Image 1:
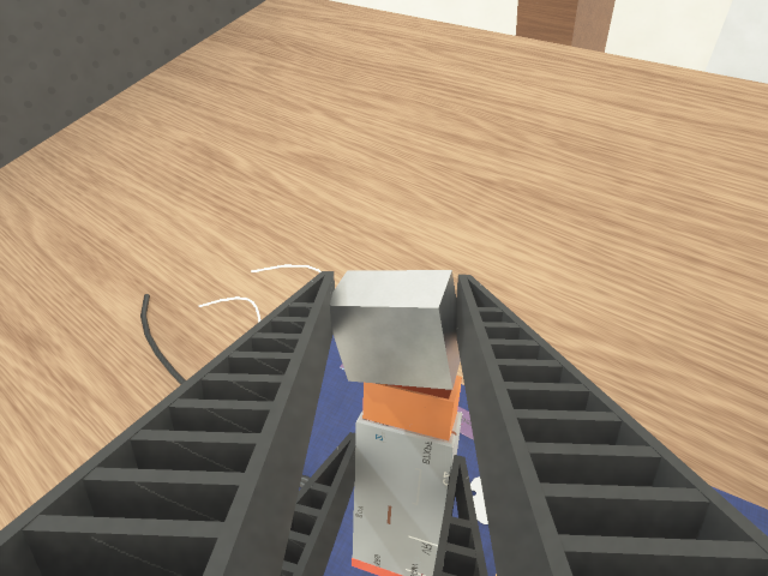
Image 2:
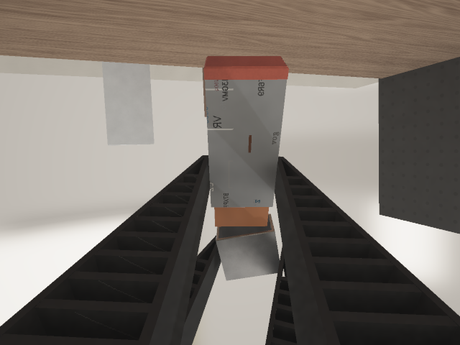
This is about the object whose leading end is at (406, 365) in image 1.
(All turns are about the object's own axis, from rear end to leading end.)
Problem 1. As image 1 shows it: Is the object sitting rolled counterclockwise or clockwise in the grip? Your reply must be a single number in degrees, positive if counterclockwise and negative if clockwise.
-16
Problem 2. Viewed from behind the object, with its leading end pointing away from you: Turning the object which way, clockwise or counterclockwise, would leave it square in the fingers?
counterclockwise
